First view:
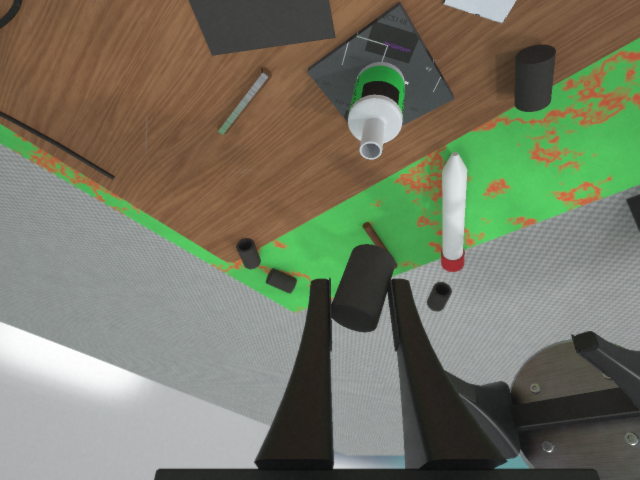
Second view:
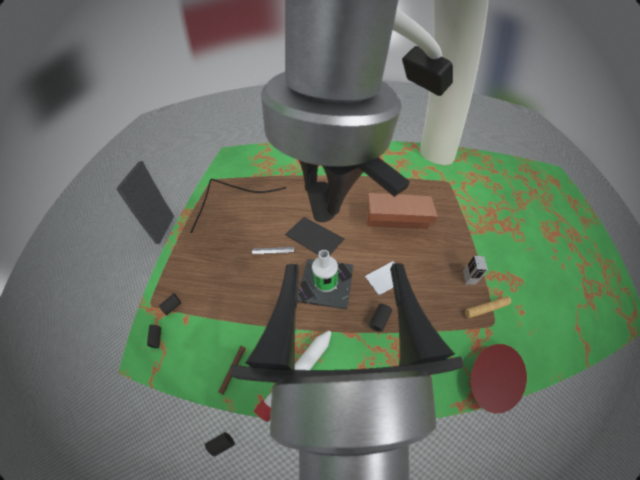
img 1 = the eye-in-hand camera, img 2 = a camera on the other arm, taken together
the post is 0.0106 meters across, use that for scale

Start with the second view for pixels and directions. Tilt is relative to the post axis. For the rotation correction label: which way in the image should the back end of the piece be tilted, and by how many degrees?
Right, 6°

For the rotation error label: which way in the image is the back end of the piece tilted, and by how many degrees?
Left, 6°

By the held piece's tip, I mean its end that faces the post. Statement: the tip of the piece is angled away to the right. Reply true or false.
true

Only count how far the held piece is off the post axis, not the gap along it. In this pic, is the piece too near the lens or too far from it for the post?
Too near

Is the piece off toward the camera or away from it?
toward

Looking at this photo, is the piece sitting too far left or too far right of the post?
It's sitting too far right.

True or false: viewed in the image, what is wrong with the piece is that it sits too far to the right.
True

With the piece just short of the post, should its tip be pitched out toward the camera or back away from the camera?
Back away from the camera

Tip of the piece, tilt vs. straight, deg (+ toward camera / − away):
8°
